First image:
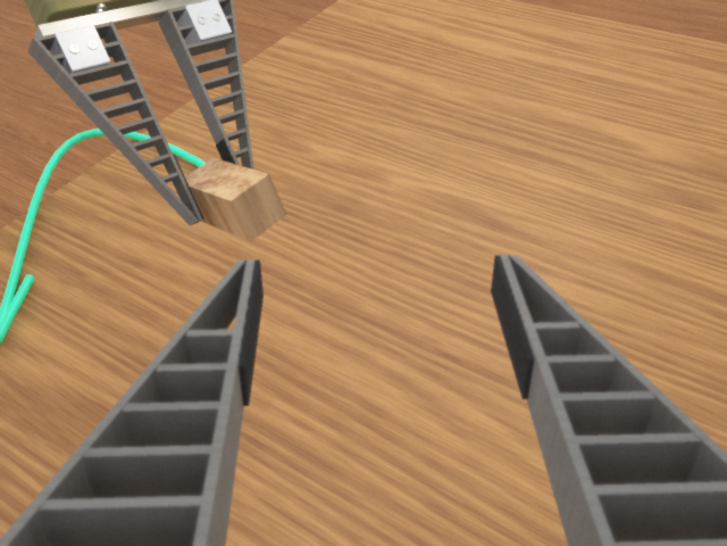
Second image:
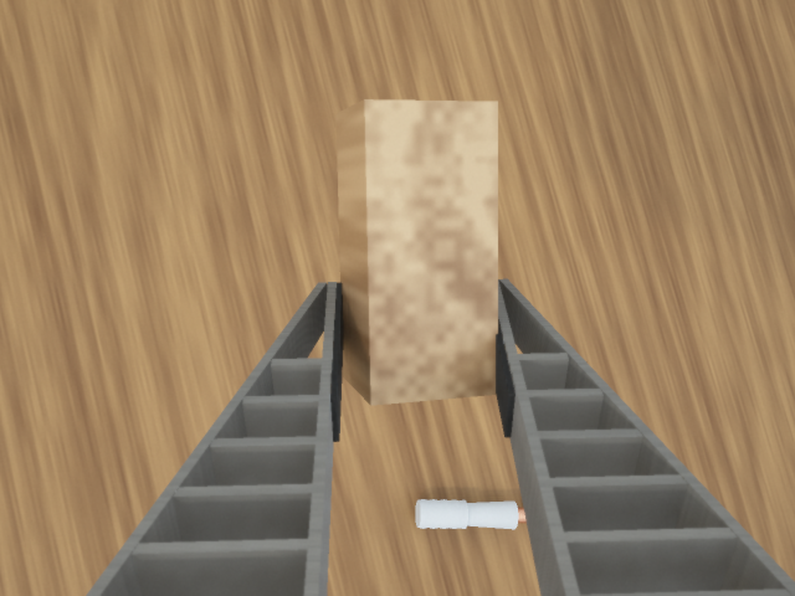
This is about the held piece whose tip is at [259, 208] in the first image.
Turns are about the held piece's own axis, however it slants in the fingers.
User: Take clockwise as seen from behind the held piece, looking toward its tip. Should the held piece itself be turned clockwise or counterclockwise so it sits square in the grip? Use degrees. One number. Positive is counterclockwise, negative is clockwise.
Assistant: 14
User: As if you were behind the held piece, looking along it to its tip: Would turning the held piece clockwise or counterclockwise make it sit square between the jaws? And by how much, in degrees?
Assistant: 14° counterclockwise
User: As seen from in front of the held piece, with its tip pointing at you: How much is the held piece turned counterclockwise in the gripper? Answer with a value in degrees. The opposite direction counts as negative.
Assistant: 14
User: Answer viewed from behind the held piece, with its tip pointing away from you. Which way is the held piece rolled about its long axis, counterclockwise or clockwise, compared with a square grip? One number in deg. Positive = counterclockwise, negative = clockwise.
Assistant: -14
